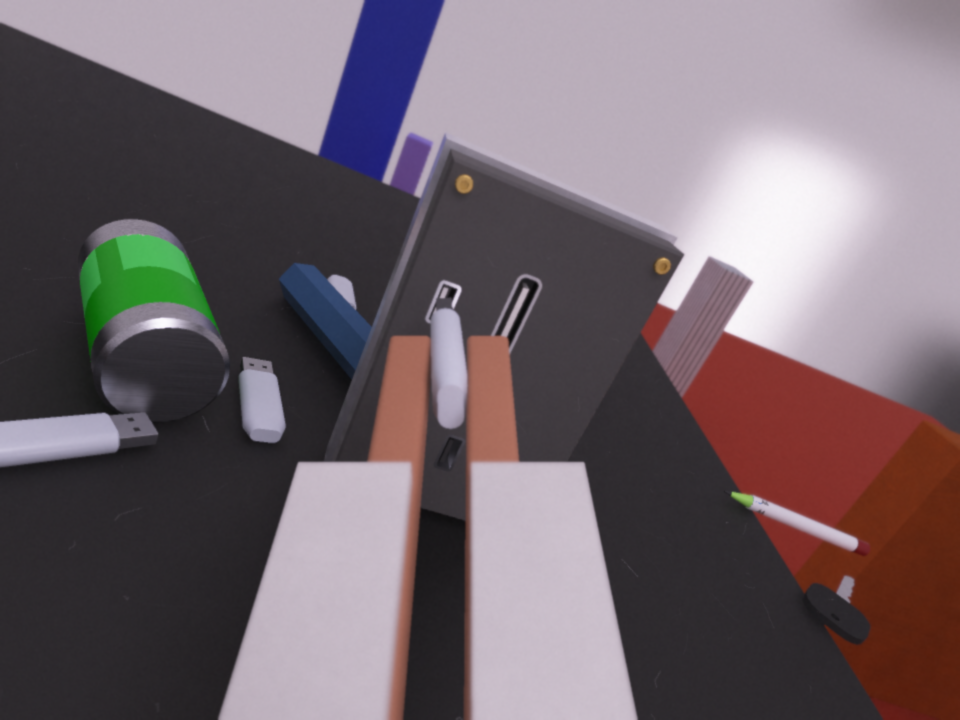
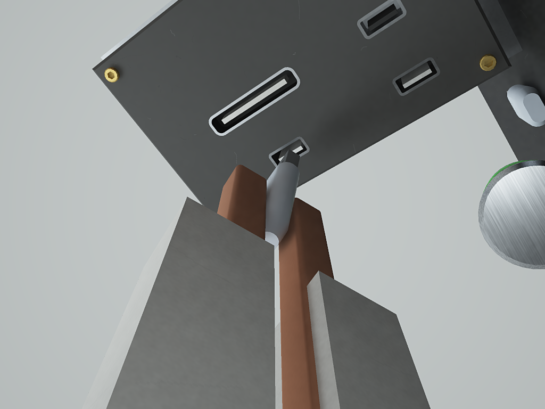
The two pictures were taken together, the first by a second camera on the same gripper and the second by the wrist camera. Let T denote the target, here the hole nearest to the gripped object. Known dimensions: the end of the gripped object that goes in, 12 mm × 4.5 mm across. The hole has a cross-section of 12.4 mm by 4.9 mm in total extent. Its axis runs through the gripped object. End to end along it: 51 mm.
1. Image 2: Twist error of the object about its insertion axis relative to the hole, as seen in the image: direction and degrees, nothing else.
counterclockwise 23°
